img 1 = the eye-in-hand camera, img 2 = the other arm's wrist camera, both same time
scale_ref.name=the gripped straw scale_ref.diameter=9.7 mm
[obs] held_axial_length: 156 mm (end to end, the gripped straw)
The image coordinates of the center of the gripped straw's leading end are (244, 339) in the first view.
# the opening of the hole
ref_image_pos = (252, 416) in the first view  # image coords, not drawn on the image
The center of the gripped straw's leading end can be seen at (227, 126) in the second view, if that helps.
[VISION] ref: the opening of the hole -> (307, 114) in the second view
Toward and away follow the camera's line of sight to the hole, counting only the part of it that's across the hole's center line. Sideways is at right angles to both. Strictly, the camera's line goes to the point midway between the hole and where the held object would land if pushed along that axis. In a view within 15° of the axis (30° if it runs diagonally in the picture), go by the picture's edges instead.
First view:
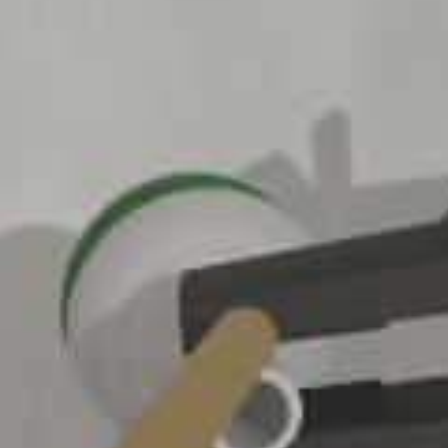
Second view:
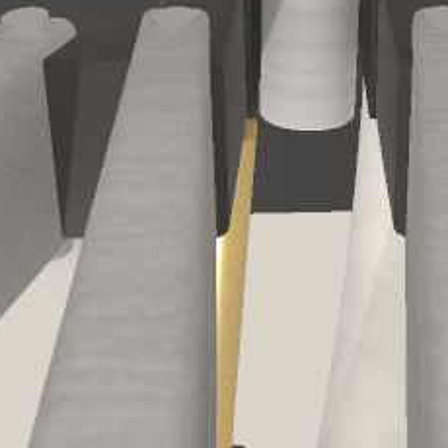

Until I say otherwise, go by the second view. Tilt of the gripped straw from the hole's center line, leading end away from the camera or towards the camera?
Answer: Towards

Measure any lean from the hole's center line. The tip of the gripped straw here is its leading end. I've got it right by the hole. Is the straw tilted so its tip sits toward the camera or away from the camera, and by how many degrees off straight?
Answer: Tip toward the camera, 21°

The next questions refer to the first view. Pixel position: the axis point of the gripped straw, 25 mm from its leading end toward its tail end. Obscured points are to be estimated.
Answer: (210, 386)

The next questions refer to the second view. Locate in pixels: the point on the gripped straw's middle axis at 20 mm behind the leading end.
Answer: (222, 213)

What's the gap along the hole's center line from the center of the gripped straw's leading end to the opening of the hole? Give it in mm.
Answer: 2.6 mm

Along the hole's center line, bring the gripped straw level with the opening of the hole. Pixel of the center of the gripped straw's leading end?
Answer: (227, 111)

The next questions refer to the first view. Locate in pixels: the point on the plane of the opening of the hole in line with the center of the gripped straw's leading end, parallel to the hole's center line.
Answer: (241, 334)
